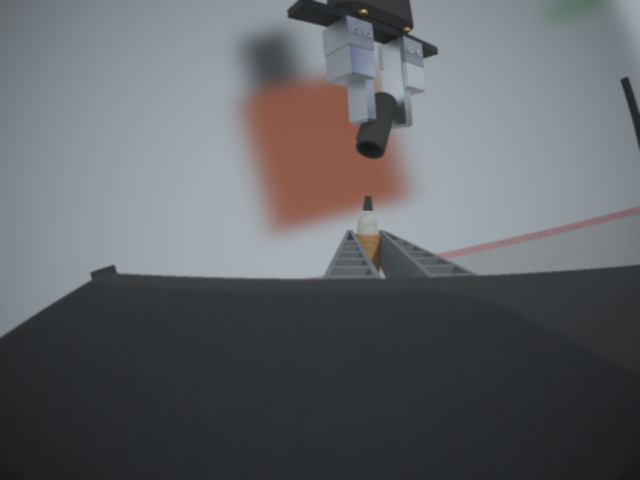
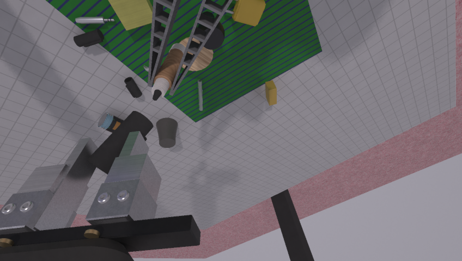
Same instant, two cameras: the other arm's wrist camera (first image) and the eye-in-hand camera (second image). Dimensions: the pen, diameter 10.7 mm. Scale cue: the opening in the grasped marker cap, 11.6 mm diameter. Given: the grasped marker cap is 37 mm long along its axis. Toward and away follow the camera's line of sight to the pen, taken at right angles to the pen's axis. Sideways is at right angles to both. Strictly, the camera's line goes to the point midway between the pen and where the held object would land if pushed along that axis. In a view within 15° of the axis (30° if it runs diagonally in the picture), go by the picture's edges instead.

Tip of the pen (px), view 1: (368, 195)
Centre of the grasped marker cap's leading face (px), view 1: (369, 150)
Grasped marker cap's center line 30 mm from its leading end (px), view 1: (381, 110)
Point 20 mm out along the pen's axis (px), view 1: (368, 157)
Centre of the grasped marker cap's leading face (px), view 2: (143, 119)
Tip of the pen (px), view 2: (154, 98)
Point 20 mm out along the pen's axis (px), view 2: (145, 117)
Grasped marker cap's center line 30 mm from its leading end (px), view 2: (108, 157)
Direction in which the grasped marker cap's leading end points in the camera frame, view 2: [0.50, -0.76, 0.43]
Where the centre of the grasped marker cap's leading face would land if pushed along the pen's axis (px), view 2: (154, 96)
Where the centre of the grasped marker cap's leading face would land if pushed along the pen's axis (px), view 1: (369, 195)
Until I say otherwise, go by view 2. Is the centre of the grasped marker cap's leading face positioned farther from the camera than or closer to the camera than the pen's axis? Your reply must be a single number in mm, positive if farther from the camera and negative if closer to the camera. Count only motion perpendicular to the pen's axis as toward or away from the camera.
-1.6
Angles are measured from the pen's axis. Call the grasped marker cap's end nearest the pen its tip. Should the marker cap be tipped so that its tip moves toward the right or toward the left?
Its tip should move toward the left.
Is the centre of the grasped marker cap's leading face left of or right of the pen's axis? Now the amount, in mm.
Left, 0.7 mm
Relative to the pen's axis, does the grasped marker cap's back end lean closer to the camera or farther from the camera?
Farther
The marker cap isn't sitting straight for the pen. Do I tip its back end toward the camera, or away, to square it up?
Toward
